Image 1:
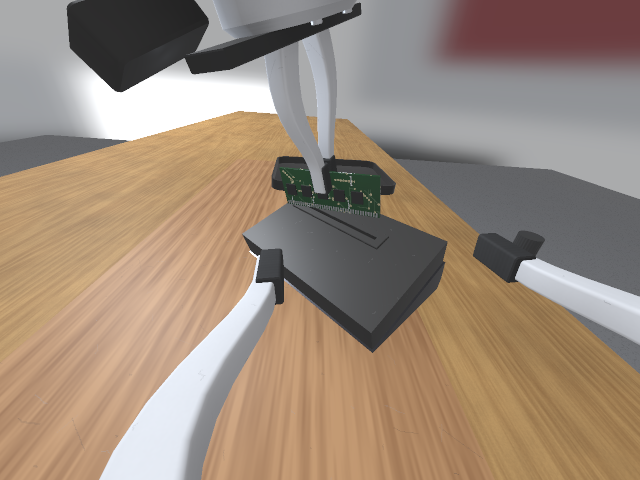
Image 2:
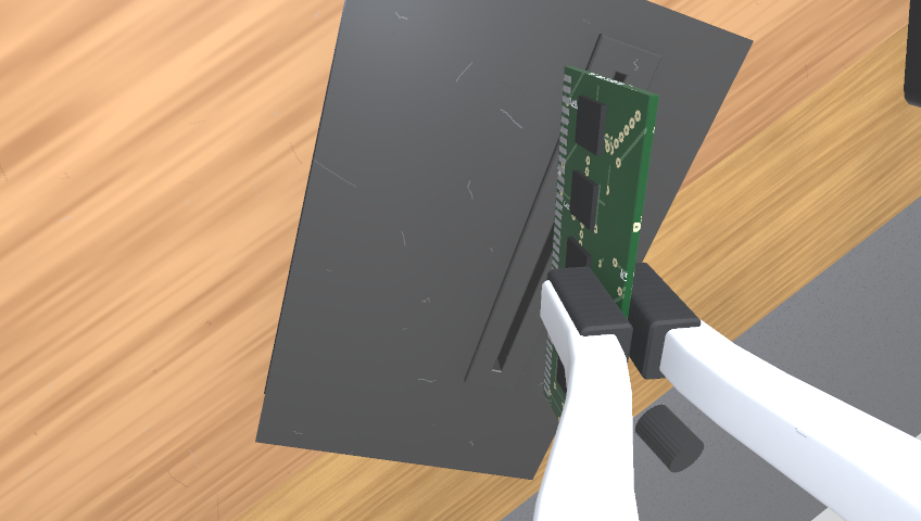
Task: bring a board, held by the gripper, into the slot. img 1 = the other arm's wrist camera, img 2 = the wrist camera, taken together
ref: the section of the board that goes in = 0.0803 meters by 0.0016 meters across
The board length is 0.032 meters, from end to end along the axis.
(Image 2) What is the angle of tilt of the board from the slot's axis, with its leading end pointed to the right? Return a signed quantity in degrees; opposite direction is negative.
-5.7

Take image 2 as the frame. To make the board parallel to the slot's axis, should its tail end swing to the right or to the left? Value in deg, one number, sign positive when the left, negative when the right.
+5.7

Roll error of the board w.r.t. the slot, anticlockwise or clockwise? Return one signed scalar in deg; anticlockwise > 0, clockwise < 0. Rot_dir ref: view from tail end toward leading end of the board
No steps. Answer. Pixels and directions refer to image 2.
+18.5

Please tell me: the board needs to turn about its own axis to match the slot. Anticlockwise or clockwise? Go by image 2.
Clockwise

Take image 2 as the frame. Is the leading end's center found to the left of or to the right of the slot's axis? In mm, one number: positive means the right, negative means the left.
-2.0

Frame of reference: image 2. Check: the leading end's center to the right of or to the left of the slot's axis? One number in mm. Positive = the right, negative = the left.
-2.0

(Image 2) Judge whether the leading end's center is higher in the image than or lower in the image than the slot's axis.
Higher

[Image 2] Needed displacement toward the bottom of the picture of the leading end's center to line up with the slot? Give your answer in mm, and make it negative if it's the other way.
+1.9
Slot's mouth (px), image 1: (335, 218)
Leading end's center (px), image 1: (330, 209)
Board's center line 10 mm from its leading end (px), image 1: (328, 198)
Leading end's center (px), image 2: (555, 252)
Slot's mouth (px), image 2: (551, 240)
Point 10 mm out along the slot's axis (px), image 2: (563, 259)
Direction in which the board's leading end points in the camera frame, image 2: [-0.21, -0.44, 0.87]
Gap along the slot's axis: 10.3 mm
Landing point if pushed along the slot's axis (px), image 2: (543, 233)
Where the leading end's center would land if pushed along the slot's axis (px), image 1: (331, 219)

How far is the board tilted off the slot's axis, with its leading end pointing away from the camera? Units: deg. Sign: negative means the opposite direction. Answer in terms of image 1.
-5.2

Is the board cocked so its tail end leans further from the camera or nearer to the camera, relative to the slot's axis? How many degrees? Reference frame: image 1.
Further, 5.2 degrees
